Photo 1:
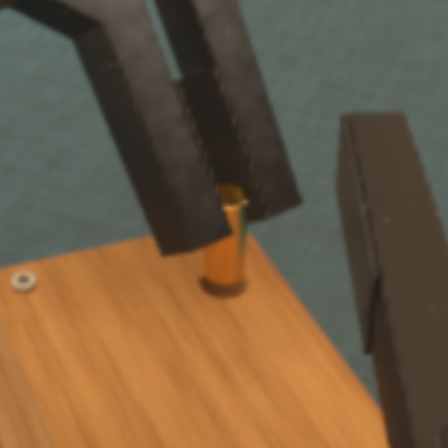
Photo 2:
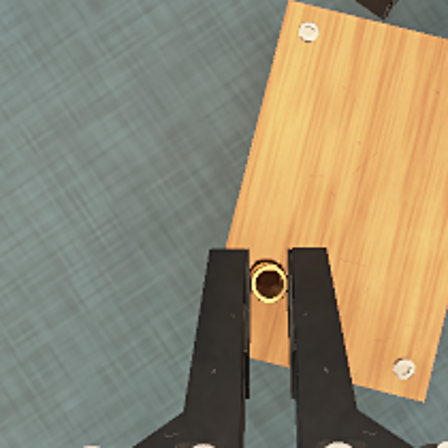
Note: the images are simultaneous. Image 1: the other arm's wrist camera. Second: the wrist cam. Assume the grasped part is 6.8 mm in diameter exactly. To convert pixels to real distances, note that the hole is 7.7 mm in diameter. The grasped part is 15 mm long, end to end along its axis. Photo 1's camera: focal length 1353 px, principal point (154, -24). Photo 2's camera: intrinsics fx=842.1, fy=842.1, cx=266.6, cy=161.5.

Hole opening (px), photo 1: (223, 282)
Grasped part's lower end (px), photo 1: (224, 270)
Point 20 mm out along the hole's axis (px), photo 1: (227, 178)
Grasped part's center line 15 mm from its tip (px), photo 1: (226, 195)
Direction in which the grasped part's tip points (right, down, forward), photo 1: [0.00, 0.88, 0.47]
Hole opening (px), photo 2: (266, 278)
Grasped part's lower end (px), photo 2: (266, 280)
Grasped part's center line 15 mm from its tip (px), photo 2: (269, 283)
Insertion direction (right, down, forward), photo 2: [0.00, 0.06, 1.00]
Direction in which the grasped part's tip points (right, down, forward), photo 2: [-0.03, 0.10, 0.99]
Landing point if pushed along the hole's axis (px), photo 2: (266, 279)
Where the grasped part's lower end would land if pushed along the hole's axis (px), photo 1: (223, 282)
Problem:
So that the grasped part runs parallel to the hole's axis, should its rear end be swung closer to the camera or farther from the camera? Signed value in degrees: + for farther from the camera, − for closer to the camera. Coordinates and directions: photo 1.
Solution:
3
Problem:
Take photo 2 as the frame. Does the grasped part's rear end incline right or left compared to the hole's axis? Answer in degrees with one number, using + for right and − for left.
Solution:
2
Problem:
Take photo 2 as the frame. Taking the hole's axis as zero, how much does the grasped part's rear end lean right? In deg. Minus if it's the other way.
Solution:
2
